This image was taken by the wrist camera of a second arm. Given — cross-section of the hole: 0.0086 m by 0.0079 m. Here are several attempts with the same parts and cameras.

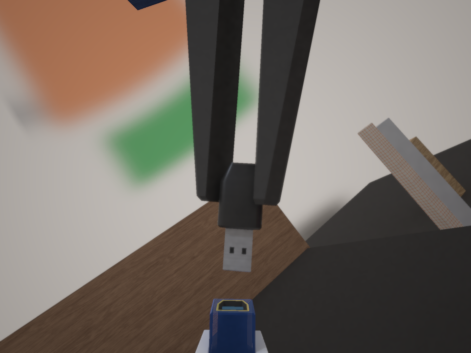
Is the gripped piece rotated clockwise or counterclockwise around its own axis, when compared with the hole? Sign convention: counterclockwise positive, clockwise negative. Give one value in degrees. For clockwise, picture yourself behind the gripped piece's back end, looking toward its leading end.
-3

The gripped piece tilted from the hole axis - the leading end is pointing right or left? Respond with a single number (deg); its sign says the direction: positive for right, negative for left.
-3

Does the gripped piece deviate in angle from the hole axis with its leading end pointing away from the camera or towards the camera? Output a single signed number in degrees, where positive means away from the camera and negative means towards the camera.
2
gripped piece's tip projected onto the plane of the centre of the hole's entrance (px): x=236, y=309

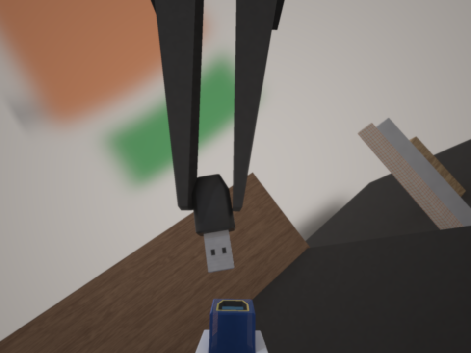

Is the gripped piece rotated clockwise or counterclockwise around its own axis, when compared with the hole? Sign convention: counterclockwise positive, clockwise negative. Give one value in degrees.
0

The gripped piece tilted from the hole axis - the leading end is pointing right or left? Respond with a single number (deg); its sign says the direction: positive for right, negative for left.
10

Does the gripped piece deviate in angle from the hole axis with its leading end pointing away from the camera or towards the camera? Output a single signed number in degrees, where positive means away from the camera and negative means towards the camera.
-10
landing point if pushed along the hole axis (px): x=221, y=302

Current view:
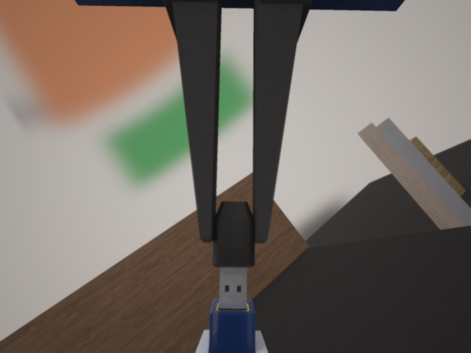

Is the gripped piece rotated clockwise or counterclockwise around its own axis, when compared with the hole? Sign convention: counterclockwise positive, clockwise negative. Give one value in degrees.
0

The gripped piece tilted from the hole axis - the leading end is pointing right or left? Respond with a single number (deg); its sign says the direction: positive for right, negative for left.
0

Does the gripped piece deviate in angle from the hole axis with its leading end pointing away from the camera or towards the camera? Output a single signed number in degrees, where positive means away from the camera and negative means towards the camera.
0
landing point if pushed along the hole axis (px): x=232, y=305

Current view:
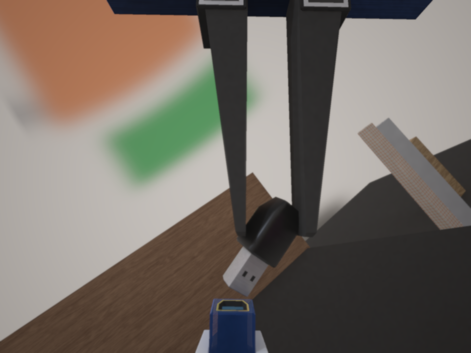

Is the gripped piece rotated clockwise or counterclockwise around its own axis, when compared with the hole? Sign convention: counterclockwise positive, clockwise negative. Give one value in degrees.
30

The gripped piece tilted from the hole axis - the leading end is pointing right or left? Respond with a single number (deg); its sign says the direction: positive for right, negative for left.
-35

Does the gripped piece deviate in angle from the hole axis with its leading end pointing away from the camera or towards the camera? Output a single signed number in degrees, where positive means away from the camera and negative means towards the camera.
-1
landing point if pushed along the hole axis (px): x=232, y=303

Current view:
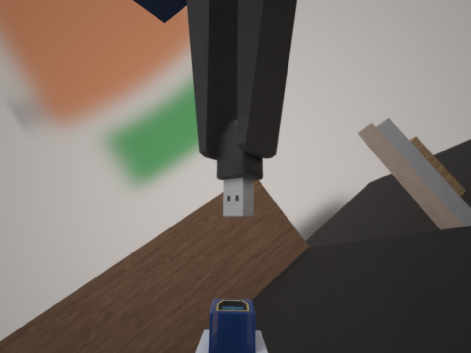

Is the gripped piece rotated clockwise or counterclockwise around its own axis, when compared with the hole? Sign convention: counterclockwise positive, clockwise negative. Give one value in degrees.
-39

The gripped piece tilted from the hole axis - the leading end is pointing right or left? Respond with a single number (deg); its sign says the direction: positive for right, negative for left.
1

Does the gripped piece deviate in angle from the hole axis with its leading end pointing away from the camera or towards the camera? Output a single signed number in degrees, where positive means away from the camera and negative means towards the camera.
0
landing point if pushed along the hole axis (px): x=238, y=305

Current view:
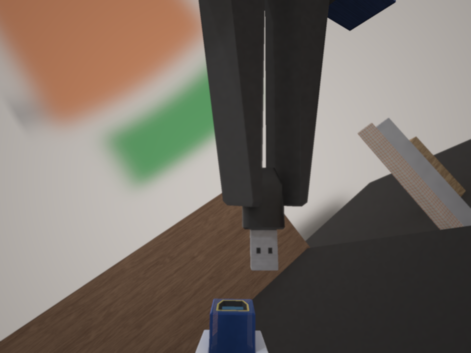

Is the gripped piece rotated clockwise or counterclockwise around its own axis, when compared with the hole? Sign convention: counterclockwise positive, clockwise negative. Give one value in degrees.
0

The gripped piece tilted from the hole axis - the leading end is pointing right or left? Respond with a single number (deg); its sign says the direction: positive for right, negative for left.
1

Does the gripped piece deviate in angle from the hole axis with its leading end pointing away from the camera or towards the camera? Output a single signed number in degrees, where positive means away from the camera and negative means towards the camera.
-1
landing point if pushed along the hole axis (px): x=263, y=305

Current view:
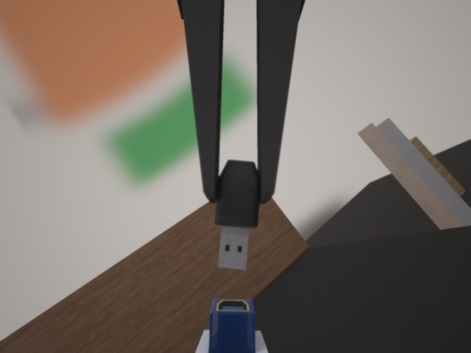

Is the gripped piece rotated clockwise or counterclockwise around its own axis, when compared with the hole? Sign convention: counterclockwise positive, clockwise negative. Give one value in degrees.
0

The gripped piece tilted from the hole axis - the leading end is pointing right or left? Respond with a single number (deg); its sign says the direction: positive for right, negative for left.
-4

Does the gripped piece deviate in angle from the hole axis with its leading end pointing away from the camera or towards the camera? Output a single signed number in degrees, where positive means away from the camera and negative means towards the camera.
2
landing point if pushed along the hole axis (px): x=231, y=310

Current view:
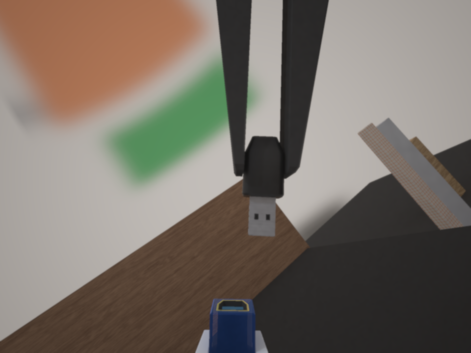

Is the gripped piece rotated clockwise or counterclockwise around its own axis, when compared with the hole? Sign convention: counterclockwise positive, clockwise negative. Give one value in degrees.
-3

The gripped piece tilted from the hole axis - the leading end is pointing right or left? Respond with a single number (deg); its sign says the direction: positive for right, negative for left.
-2

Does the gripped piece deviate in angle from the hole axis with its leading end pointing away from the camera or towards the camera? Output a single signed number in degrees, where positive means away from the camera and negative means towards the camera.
0
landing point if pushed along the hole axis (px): x=260, y=306
